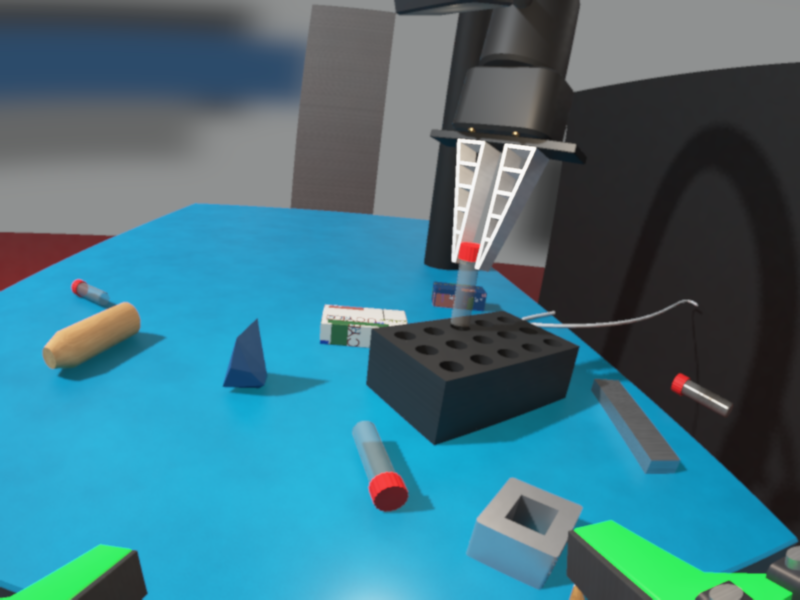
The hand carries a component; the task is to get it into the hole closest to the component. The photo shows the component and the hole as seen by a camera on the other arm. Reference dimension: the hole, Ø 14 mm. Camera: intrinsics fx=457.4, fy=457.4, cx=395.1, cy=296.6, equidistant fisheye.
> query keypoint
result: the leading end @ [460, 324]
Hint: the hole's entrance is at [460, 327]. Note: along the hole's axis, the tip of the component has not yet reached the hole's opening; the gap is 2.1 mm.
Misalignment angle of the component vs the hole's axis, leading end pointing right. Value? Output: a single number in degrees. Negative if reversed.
0.1
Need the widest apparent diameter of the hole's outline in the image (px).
20 px
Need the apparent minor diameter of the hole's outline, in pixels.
7 px
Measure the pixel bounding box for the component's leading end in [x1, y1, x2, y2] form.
[451, 321, 468, 327]
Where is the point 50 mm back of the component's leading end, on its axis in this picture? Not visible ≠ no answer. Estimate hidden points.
[471, 252]
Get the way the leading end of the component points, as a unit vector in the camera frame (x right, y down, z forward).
[-0.11, 0.95, 0.30]
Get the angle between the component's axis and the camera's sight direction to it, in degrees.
70.3 degrees
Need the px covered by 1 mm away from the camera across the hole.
0.5
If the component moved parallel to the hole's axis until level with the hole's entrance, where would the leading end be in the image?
[459, 327]
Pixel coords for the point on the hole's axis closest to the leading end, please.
[460, 324]
